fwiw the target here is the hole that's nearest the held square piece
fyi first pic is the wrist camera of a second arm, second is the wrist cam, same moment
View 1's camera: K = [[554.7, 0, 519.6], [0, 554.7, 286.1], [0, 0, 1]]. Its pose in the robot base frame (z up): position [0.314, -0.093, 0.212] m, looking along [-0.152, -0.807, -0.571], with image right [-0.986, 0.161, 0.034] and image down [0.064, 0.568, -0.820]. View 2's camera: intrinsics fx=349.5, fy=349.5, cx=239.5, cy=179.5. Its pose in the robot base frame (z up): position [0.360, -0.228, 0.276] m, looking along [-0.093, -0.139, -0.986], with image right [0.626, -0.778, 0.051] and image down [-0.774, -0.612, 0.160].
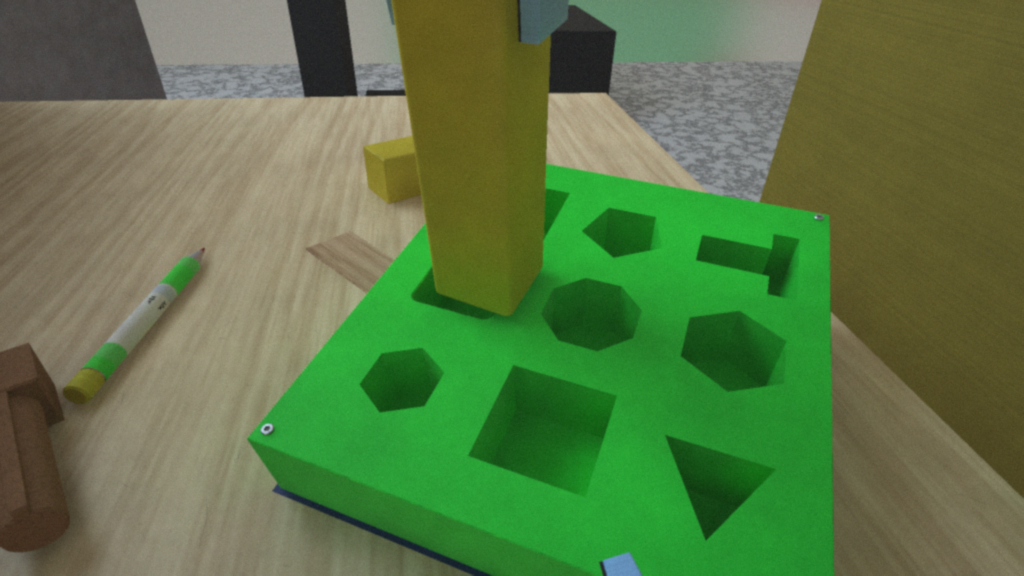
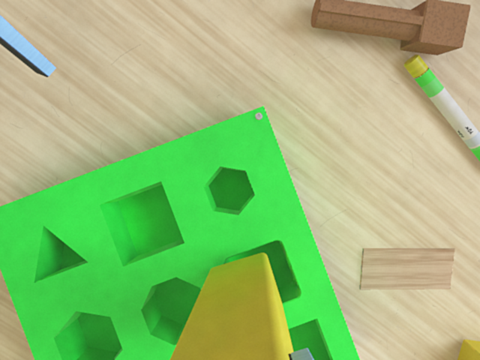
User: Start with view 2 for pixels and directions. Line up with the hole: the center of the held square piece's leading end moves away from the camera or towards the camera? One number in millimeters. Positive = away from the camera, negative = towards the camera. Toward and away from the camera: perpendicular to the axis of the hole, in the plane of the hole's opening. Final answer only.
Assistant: -4.2
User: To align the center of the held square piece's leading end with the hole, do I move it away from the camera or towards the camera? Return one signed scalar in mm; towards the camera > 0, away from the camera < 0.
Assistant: 4.2
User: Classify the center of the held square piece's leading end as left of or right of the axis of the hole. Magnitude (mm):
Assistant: left, 11.2 mm
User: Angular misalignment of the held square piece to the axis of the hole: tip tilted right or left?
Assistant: right
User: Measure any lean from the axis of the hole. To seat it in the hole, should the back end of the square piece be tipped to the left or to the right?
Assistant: right
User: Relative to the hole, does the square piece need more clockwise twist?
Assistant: No.
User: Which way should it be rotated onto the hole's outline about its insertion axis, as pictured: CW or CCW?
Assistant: CCW
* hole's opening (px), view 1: [467, 280]
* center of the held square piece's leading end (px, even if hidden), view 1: [490, 278]
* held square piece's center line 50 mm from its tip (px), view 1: [485, 187]
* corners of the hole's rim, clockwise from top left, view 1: [448, 245], [521, 263], [488, 320], [409, 298]
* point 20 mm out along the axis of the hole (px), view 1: [462, 247]
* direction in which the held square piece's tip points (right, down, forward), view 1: [0.00, 0.71, 0.70]
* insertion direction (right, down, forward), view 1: [0.03, 0.72, 0.69]
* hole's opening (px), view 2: [262, 278]
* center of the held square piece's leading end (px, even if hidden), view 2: [246, 288]
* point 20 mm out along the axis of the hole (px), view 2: [264, 287]
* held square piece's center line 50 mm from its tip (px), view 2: [244, 320]
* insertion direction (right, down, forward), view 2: [0.01, 0.00, 1.00]
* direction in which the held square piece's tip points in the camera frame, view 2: [0.04, -0.01, 1.00]
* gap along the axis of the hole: 4.0 mm
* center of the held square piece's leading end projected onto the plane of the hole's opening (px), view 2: [246, 286]
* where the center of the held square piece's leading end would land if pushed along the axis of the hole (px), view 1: [491, 284]
